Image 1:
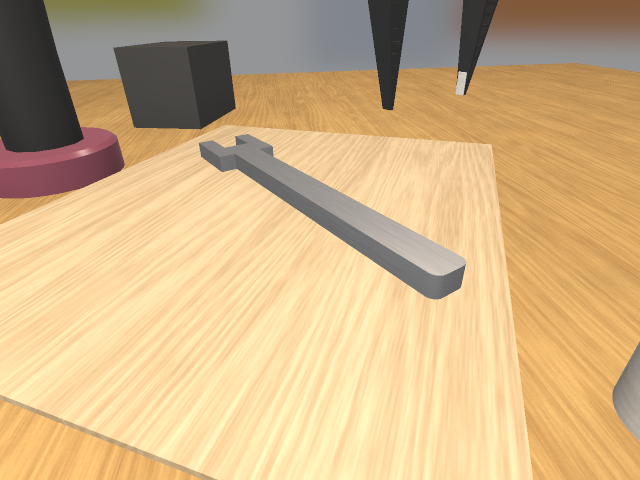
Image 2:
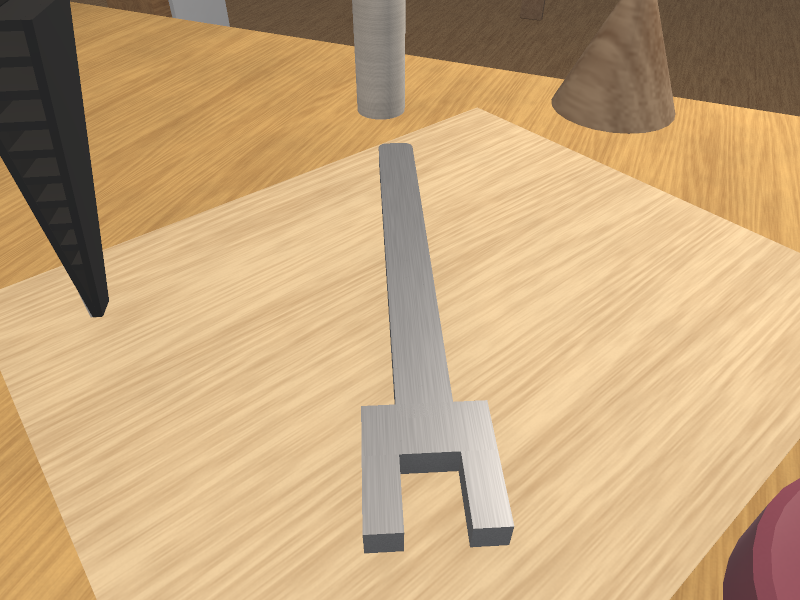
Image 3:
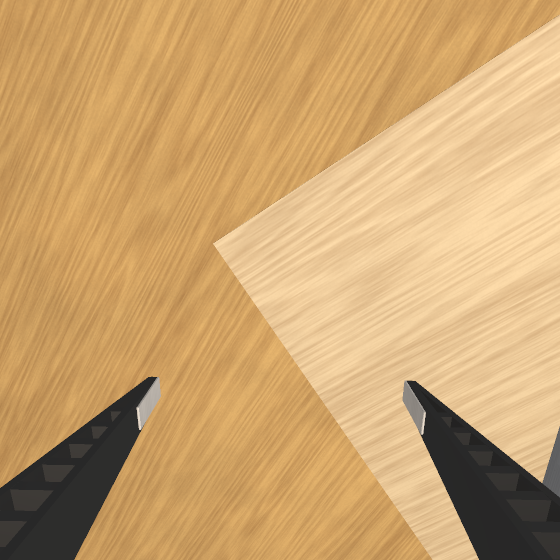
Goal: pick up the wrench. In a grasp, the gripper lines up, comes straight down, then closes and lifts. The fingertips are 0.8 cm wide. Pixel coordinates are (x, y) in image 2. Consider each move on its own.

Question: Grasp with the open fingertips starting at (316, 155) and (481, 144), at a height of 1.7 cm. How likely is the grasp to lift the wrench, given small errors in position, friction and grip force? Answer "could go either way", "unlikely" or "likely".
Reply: unlikely

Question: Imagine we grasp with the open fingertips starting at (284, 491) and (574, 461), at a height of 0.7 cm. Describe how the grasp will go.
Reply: It swings in the fingers, since they grip too far from its center of mass.

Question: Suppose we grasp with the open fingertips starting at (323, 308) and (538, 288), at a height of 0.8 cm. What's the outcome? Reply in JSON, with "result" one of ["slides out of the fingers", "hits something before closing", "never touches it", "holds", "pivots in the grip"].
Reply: {"result": "holds"}
